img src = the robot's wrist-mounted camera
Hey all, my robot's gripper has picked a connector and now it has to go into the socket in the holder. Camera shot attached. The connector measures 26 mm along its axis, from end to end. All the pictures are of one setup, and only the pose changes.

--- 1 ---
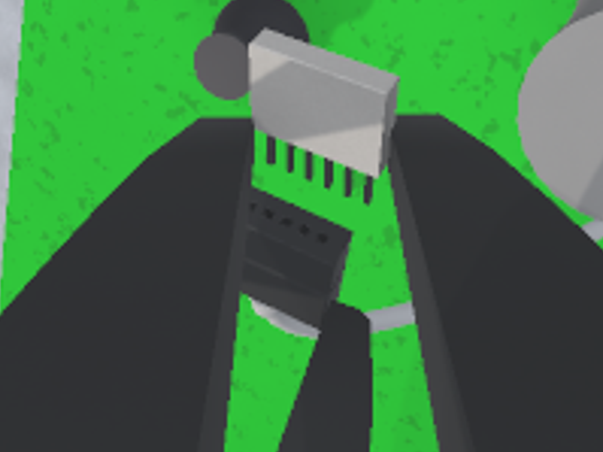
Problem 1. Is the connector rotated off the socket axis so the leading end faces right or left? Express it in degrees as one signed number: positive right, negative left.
5
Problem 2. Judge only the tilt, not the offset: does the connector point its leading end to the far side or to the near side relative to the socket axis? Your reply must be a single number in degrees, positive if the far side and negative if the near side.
-5
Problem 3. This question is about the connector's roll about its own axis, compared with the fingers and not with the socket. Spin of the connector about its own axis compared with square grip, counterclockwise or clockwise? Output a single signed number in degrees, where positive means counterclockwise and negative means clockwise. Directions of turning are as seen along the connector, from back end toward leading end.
-29
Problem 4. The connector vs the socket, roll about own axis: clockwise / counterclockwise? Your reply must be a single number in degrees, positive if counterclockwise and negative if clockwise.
-3
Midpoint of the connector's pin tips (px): [318, 182]
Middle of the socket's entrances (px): [277, 217]
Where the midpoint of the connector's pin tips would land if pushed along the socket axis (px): [309, 238]

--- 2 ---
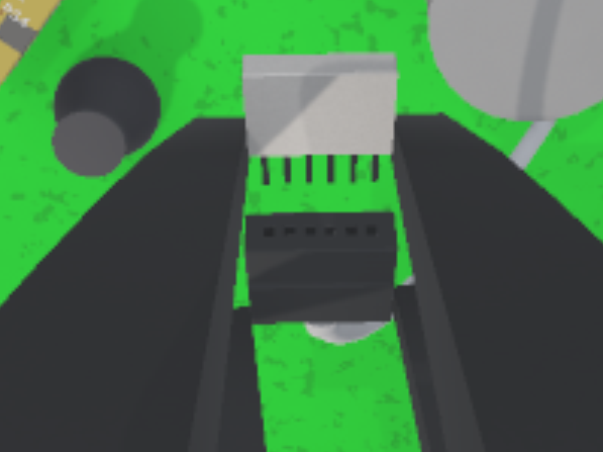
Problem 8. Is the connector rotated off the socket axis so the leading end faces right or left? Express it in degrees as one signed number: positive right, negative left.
0
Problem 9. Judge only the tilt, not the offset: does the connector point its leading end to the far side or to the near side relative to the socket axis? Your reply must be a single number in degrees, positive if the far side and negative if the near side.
0
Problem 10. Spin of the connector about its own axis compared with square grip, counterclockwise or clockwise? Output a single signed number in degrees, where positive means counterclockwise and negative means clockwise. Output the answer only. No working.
0
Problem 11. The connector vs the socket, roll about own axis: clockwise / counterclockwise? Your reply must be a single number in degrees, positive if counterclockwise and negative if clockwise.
0
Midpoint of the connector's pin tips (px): [320, 180]
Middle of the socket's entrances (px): [320, 230]
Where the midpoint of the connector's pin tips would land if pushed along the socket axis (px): [320, 230]
